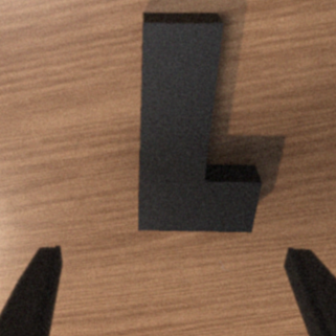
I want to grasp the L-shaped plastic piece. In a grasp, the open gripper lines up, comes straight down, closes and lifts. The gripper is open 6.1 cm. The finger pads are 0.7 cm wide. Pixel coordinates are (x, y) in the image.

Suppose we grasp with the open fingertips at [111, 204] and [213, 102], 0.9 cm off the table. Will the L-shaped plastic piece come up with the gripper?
No.
